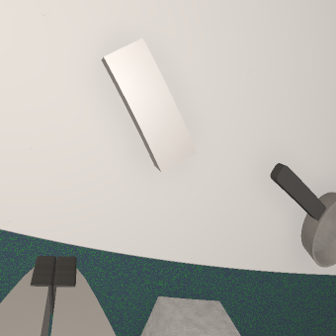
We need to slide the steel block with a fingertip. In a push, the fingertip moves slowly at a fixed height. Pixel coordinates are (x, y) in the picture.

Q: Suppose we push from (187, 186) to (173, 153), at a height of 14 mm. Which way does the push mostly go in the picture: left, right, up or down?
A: up

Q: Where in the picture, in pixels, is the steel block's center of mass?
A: (150, 105)

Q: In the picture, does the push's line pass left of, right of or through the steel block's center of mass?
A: Through it

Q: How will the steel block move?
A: It slides along with almost no turn.
